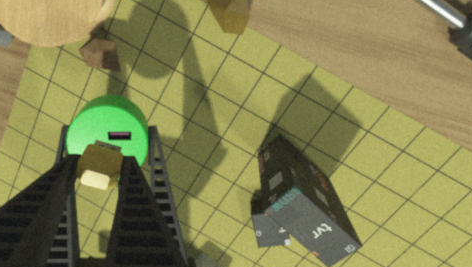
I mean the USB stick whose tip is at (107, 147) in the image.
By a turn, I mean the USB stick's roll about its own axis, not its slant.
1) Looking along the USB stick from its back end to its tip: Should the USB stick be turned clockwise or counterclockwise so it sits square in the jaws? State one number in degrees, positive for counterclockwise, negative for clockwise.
15
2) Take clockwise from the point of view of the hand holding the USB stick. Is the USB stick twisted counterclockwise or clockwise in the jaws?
Clockwise
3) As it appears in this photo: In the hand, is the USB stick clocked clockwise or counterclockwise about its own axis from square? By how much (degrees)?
15° clockwise
